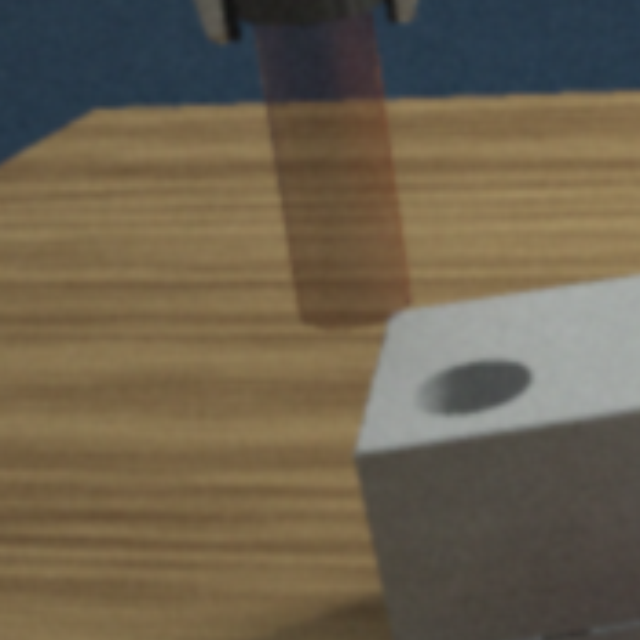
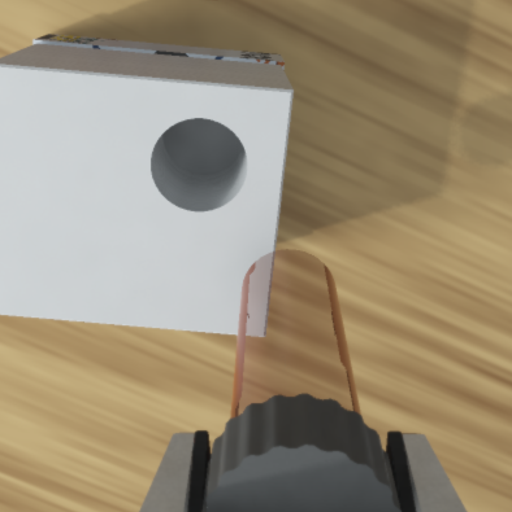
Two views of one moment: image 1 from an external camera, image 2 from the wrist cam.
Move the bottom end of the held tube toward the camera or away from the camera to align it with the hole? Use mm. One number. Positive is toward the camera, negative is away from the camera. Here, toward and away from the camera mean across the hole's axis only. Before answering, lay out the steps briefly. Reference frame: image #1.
Image #1: tip at (356, 310), hole at (472, 387)
Image #2: tip at (288, 291), hole at (199, 165)
Let g be the gap along the axis, d the offset away from image #1's camera, and s the offset to the right in image #1
s ≈ -20.2 mm
In image #1 it looks 21.4 mm out along the axis: 0.91 g + 0.42 d + 0.01 s = 21.4
In image #2 it looks 28.0 mm out along the axis: 0.27 g + 0.94 d + 0.22 s = 28.0
Solving: g = 9.0 mm, d = 31.9 mm
Final answer: 31.9

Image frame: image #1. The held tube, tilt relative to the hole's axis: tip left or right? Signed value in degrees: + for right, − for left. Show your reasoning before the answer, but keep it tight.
Tip at (356, 310)
50 mm back along its center line: (323, 90)
If it were straight, that would be at (310, 92)
The difference has a component of 13.6 px right
At about 4.97 px/mm, that's 13.6 / 4.97 = 2.7 mm
Its rear end leans asin(2.7 / 50) = 3° that way, so its tip points left
Final answer: -3

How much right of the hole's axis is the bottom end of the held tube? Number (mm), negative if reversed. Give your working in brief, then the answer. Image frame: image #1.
Tip at (356, 310), hole at (472, 387)
Gap along the axis ≈ 9.0 mm
Pushed straight in, it lands at (364, 348)
Its miss has a component of 98.2 px left
Scale that way ≈ 4.87 px/mm
Offset = 98.2 / 4.87 = 20.2 mm
Final answer: -20.2

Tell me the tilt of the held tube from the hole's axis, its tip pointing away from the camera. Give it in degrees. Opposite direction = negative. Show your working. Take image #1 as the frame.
If it were straight, the held tube would be seen about 68° from end-on
It's seen about 68° from end-on
Its rear end leans 68 - 68 = 0°
Final answer: 0
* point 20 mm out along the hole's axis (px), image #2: (195, 188)
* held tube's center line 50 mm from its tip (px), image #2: (294, 408)
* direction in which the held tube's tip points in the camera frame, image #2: [0.07, -0.25, 0.97]
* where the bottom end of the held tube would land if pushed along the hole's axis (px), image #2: (286, 276)

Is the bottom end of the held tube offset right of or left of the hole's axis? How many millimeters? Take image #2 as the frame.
right, 21.0 mm

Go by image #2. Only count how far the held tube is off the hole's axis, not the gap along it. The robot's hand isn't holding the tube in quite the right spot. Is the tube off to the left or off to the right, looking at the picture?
It's off to the right.

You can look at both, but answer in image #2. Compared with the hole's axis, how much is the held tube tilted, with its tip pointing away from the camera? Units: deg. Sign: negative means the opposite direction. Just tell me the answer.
0
